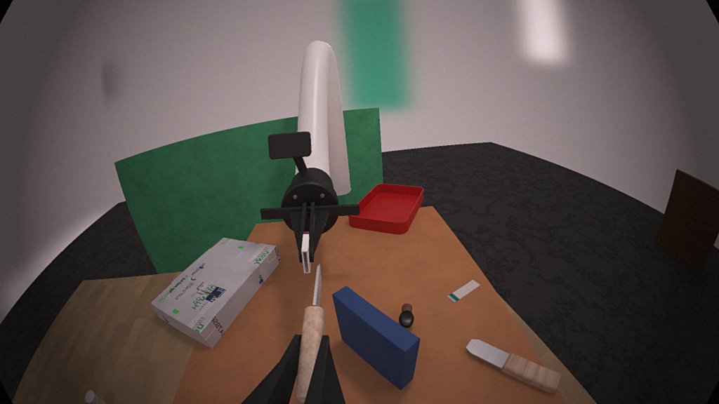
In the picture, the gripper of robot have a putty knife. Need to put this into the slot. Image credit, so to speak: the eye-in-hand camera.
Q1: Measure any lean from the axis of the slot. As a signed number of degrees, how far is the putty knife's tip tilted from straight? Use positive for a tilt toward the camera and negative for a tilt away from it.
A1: +5°
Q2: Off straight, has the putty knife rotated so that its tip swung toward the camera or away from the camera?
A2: Toward the camera
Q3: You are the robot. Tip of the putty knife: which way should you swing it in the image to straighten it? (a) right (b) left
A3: b
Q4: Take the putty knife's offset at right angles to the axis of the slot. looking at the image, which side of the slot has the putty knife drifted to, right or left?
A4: right
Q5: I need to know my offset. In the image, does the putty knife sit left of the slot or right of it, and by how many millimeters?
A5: Right of it, 12.1 mm
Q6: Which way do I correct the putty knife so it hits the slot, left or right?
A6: left
